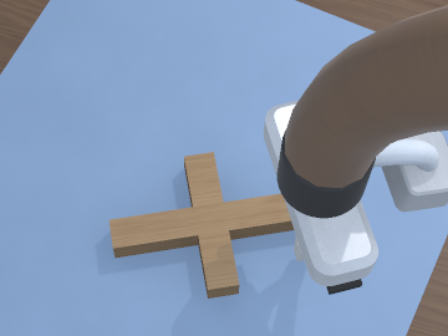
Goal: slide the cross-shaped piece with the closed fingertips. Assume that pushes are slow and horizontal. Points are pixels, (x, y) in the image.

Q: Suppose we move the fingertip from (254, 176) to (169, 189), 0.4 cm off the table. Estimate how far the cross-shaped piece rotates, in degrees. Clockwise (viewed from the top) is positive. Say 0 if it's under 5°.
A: -33
